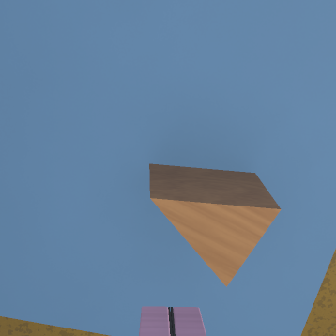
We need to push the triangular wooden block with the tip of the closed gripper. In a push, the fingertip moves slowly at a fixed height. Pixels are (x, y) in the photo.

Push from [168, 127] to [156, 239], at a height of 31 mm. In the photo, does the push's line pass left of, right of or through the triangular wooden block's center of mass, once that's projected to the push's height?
Left of it

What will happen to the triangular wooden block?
It slides, and turns counterclockwise by about 60° (seen from above).
